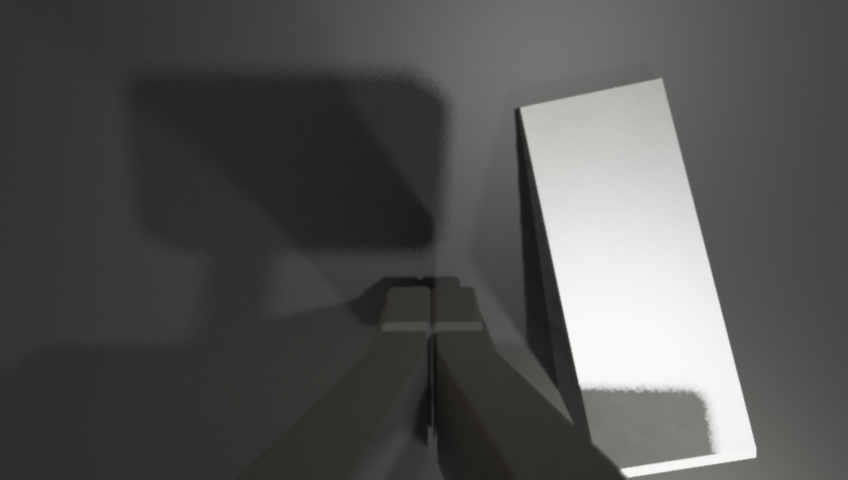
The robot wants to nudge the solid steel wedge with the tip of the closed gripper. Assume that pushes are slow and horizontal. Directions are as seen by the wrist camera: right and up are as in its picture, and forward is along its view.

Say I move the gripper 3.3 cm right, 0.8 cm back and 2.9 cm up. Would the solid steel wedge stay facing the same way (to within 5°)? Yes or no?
No
